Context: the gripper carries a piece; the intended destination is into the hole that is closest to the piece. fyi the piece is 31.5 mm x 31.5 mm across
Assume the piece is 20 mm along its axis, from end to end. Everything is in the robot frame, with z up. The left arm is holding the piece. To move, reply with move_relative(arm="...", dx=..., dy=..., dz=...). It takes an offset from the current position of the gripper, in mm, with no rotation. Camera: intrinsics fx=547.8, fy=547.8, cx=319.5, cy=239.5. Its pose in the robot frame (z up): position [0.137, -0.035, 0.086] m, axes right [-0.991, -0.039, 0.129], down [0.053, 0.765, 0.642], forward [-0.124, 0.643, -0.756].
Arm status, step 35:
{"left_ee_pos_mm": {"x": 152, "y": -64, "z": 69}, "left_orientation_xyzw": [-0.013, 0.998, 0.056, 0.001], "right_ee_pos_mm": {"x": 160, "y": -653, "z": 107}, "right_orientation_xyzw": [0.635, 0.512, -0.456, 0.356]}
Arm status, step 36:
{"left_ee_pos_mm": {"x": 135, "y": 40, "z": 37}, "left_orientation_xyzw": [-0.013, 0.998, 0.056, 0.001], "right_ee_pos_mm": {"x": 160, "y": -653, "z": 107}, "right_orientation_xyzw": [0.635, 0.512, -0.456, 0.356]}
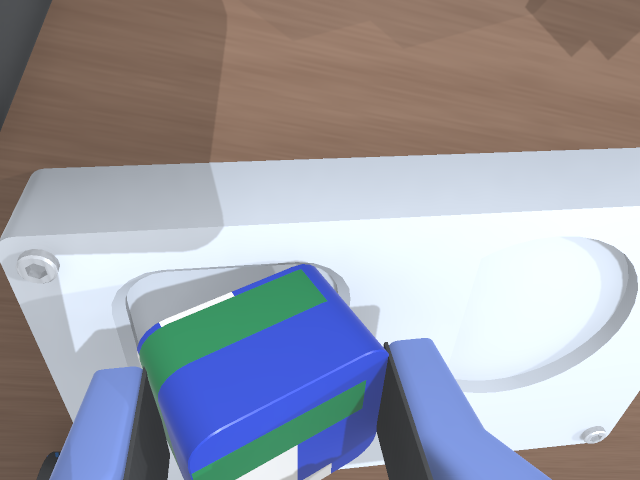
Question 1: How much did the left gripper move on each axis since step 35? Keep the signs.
{"x": -17, "y": 104, "z": -32}
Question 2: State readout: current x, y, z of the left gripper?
{"x": 135, "y": 40, "z": 37}
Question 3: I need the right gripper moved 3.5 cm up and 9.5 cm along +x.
move_relative(arm="right", dx=95, dy=0, dz=35)
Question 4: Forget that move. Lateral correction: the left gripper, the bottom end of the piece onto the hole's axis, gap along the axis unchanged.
move_relative(arm="left", dx=1, dy=7, dz=0)
